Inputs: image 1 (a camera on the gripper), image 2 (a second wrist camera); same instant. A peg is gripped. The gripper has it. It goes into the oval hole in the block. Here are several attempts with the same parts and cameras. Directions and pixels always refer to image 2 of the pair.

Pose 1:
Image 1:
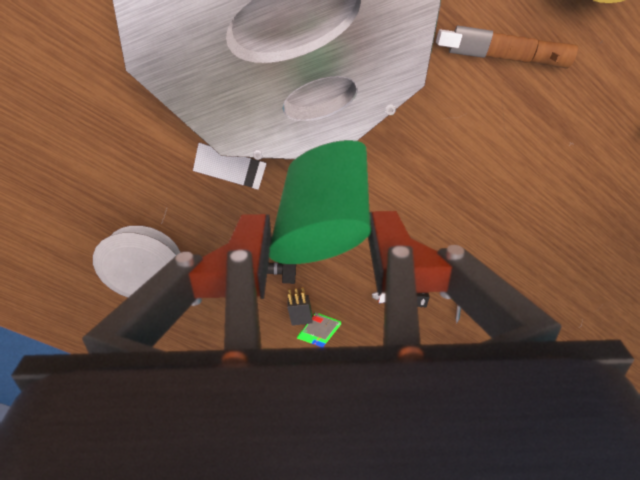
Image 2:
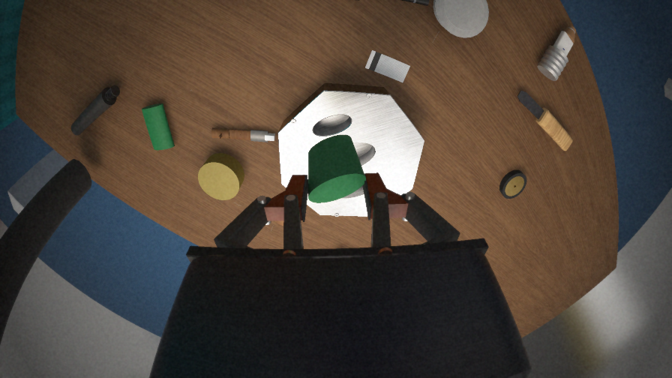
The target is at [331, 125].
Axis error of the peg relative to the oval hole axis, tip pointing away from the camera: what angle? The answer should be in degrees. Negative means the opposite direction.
1

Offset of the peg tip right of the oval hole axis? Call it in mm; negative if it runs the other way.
-2

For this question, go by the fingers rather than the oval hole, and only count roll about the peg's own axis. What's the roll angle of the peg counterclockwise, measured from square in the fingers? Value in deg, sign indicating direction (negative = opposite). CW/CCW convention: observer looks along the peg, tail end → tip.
21

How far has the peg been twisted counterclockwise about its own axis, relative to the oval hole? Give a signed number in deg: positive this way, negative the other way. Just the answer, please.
3

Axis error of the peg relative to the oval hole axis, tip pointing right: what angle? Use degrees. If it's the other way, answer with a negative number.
-4

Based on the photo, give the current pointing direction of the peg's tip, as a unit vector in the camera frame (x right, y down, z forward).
[-0.09, -0.56, 0.82]

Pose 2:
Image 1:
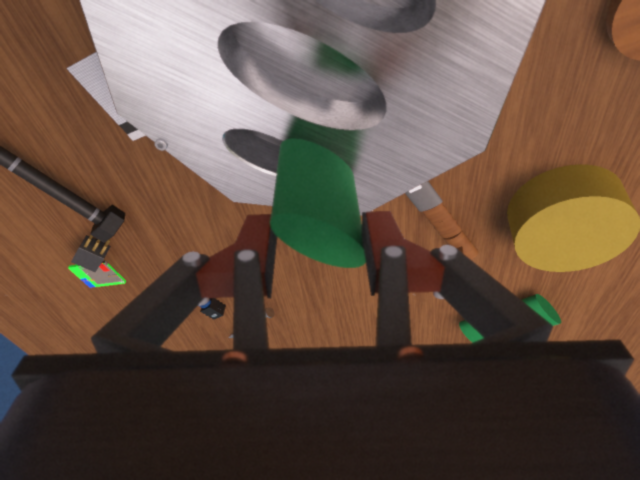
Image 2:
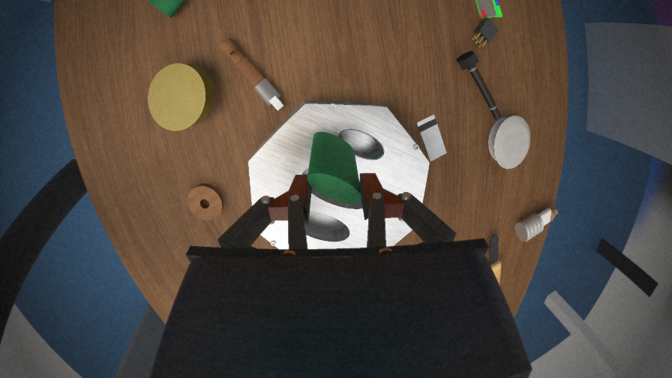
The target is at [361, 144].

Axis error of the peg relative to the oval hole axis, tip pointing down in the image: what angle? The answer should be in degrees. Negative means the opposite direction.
-13

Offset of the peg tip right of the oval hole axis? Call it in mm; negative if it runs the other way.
-21

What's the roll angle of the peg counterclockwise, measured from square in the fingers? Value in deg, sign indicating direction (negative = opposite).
-32

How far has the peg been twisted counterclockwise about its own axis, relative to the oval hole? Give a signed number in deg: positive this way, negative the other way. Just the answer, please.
-5

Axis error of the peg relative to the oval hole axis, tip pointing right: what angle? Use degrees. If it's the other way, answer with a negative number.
6

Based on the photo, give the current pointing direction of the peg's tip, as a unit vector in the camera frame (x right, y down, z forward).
[-0.02, -0.59, 0.81]

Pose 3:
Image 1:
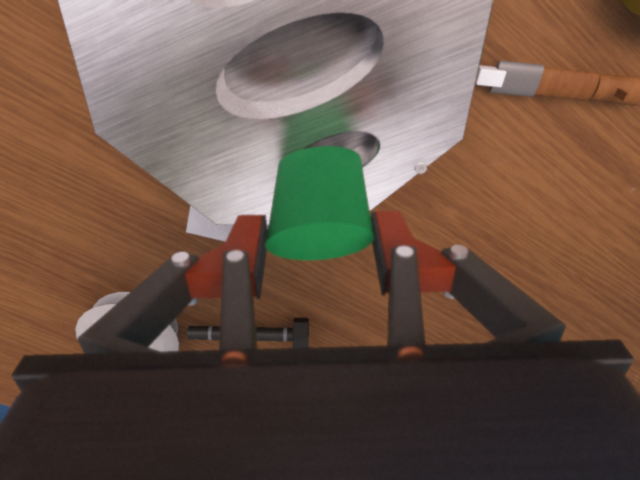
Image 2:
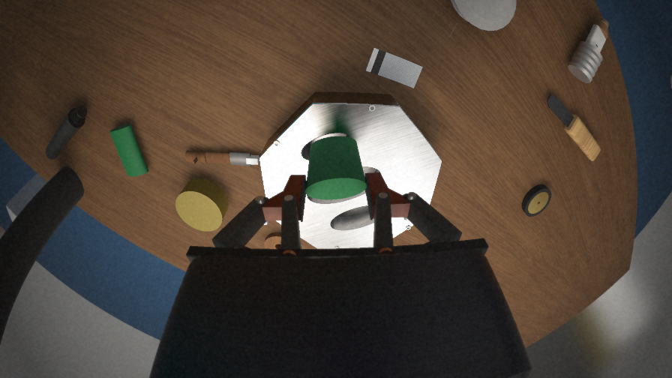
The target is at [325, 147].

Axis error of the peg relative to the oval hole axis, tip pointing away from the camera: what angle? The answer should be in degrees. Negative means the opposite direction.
0

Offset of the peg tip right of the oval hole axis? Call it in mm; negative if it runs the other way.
6

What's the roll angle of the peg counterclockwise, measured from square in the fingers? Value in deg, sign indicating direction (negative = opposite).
5

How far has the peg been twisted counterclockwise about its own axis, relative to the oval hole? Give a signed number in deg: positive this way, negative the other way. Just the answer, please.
-15

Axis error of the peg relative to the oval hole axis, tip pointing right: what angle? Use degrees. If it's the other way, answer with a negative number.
-1

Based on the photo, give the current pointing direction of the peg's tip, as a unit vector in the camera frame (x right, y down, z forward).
[-0.03, -0.58, 0.81]

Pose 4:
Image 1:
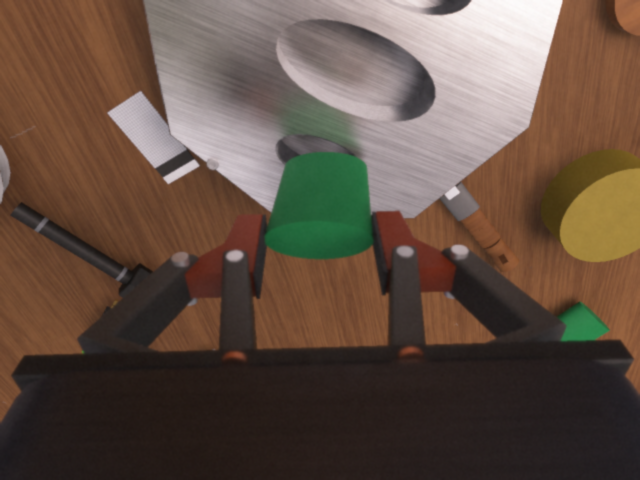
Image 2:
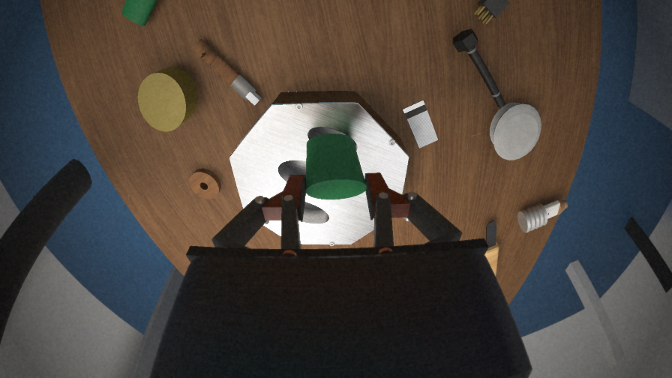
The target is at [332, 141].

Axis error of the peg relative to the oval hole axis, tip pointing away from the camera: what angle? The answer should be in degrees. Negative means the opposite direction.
-1

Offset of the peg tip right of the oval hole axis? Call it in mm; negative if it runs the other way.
-2

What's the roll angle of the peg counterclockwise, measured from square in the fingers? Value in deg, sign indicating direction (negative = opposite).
0

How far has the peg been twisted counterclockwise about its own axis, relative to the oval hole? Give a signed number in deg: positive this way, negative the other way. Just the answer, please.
23

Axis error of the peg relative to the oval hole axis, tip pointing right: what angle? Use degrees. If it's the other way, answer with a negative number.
-6

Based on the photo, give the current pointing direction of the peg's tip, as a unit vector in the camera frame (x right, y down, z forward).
[-0.08, -0.62, 0.78]
